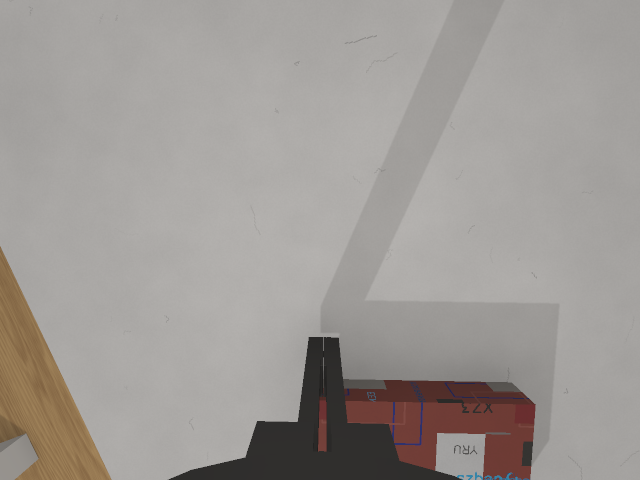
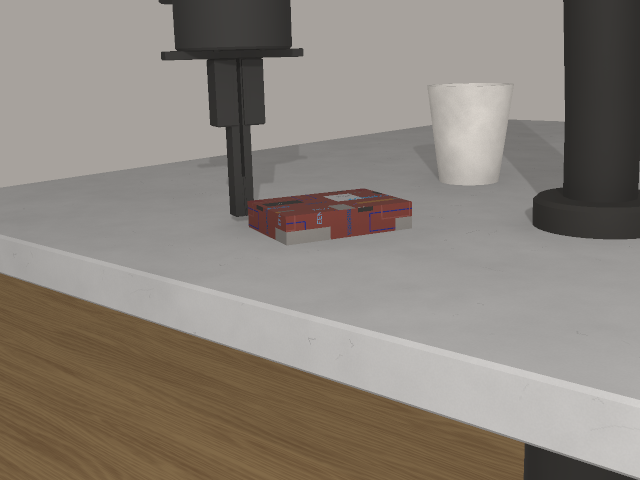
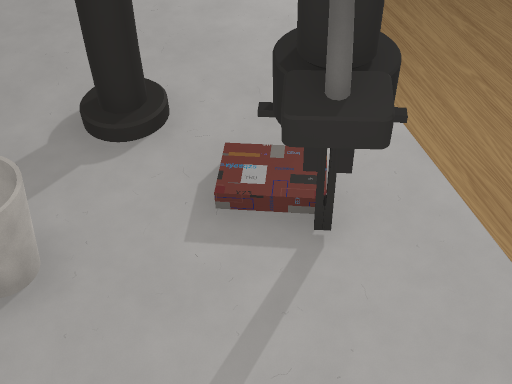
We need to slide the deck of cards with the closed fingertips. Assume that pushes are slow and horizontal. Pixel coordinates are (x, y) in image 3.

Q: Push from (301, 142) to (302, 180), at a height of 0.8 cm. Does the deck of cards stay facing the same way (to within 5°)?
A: No.
